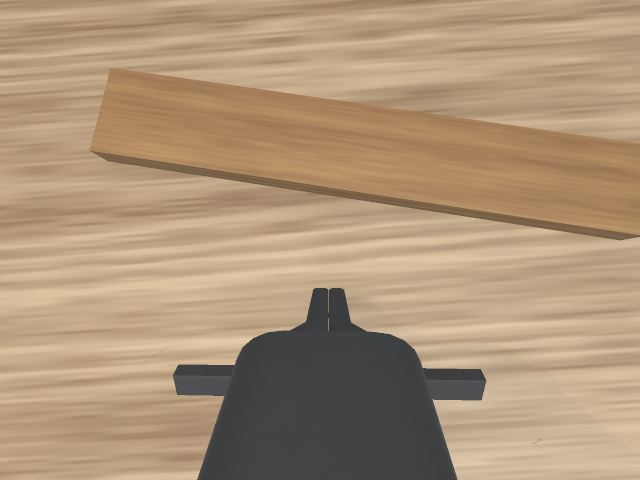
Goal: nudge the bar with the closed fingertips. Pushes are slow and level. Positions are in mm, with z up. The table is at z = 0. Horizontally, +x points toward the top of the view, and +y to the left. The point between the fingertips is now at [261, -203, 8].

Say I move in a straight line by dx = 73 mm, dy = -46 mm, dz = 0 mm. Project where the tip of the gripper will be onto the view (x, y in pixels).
[422, 144]

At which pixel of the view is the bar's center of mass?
[363, 153]

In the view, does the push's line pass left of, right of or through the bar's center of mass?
Right of it

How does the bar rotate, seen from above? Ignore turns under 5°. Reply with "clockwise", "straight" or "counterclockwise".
counterclockwise

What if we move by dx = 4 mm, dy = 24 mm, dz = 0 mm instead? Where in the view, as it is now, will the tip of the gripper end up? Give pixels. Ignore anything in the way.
[275, 289]

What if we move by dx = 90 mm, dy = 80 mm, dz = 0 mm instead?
[166, 114]

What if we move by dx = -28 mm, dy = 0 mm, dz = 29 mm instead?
[328, 376]
